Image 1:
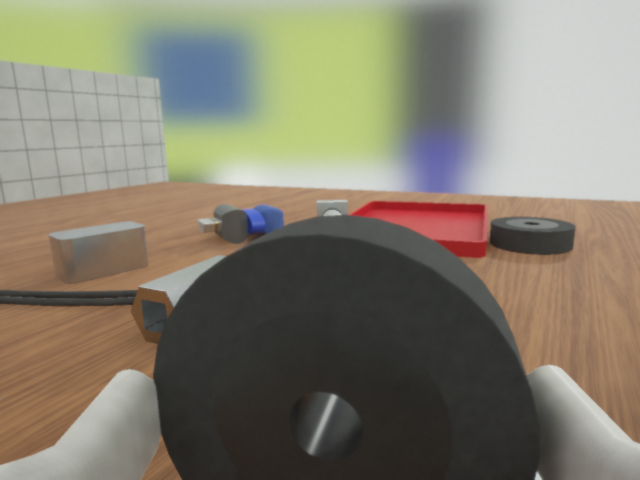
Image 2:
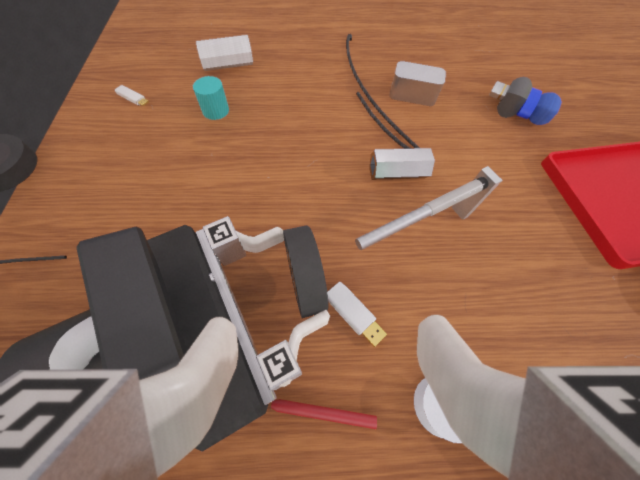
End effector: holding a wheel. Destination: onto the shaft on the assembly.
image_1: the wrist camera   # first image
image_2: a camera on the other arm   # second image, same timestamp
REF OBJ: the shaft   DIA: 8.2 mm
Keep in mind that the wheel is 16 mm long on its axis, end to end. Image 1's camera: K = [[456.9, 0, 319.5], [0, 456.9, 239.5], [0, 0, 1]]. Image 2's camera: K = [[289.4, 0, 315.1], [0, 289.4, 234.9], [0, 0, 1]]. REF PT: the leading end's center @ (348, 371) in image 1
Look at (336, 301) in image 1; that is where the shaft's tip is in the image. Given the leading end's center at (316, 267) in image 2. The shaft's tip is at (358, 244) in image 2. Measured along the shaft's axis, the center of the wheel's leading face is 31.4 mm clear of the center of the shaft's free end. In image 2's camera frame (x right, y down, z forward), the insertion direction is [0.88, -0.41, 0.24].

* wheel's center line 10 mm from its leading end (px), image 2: (301, 271)
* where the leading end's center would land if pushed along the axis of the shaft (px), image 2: (359, 246)
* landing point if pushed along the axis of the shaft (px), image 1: (342, 303)
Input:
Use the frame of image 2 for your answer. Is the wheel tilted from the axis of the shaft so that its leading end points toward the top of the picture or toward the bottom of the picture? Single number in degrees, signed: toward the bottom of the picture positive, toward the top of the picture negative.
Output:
14
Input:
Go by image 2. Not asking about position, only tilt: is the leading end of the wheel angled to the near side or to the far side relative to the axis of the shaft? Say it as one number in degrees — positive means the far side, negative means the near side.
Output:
-4
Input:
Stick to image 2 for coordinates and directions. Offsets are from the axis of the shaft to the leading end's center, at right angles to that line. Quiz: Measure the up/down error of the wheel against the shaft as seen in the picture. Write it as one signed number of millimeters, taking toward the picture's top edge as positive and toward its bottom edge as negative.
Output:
-2 mm
